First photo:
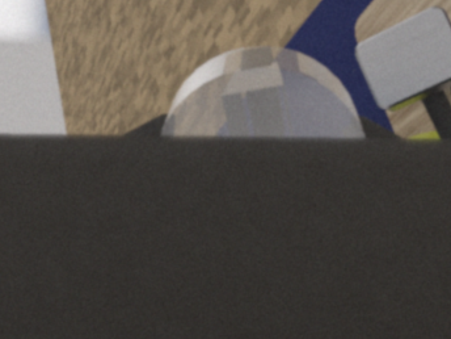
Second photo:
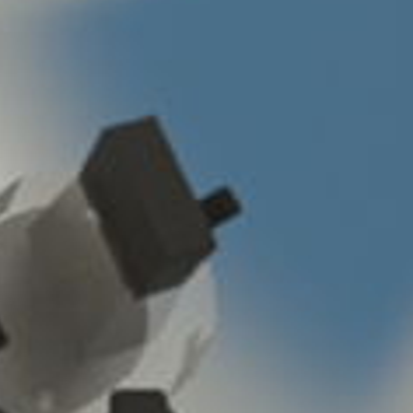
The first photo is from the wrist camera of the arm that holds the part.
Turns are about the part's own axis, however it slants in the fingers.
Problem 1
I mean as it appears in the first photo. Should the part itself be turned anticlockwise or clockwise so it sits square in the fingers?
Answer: Clockwise

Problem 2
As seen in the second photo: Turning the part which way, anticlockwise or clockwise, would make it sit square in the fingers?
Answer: Anticlockwise
